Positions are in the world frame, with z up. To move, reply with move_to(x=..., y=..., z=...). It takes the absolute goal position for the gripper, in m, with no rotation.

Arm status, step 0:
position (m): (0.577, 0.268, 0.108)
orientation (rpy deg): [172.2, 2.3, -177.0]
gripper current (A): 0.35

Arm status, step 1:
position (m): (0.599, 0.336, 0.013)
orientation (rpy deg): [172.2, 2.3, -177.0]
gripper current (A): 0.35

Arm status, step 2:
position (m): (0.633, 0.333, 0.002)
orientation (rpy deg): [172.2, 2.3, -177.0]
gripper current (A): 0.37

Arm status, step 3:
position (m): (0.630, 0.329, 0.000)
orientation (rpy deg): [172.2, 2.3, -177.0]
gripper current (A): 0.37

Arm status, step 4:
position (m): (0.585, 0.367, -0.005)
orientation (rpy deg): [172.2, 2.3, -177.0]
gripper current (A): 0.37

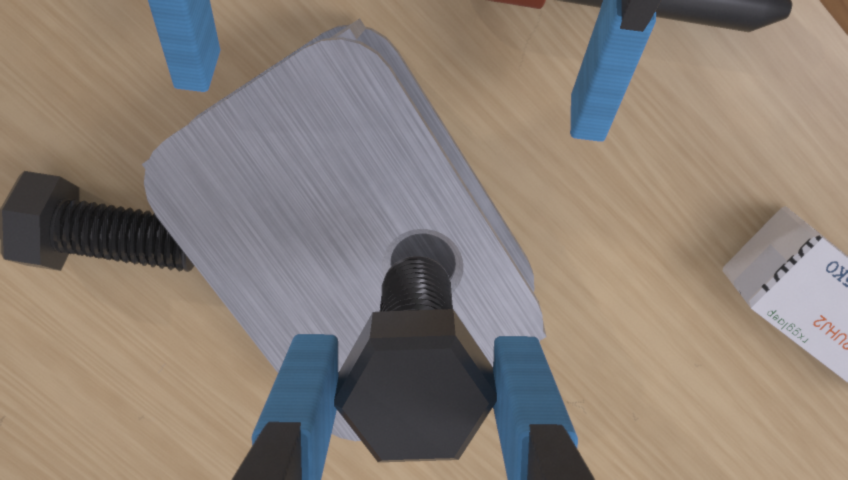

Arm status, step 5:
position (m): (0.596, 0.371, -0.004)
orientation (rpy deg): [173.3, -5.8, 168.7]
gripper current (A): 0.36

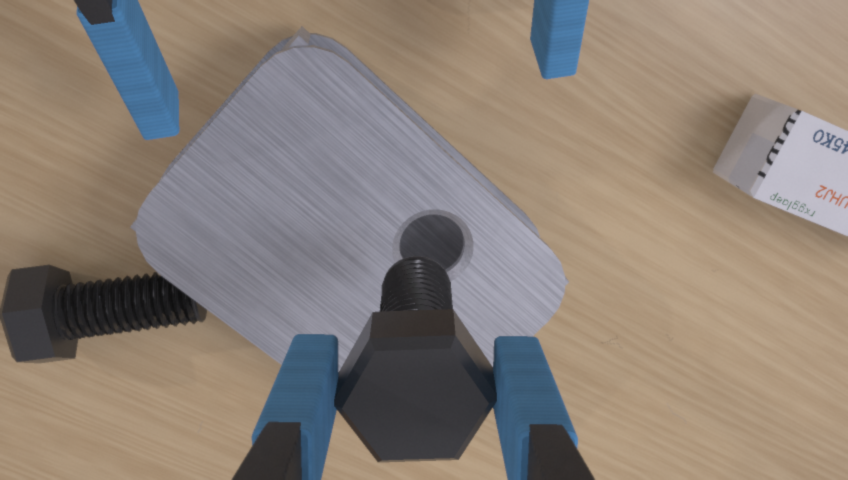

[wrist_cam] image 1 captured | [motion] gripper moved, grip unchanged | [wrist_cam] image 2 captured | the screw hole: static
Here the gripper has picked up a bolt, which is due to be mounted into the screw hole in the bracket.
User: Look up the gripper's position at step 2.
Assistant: (0.633, 0.333, 0.002)
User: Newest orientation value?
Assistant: [173.3, -5.8, 168.7]
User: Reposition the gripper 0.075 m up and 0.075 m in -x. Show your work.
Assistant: Now at (0.596, 0.371, -0.004)
Move by (-0.075, 0.000, 0.075)
x: 0.596 - 0.075 = 0.521
y: 0.371 + 0.000 = 0.371
z: -0.004 + 0.075 = 0.071
Final answer: move_to(x=0.521, y=0.371, z=0.071)
